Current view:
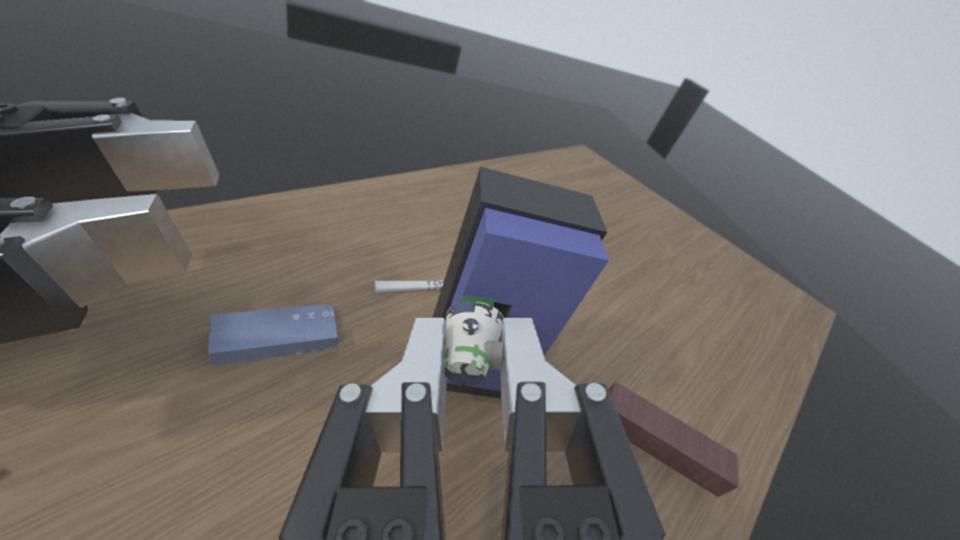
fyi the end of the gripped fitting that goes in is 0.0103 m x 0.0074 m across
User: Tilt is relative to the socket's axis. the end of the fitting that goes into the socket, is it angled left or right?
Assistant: right

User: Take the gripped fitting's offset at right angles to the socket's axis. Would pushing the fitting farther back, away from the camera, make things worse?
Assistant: No

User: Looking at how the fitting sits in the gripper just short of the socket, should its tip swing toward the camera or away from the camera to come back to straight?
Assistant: Its tip should swing 5.8° toward the camera.

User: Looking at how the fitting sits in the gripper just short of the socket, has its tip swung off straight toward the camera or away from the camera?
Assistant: Its tip has swung 5.8° away from the camera.

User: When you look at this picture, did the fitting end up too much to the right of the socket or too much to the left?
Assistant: left

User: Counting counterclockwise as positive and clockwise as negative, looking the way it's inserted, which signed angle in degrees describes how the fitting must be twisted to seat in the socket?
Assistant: -15.6°

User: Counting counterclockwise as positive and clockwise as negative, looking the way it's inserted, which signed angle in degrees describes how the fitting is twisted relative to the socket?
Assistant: 15.6°
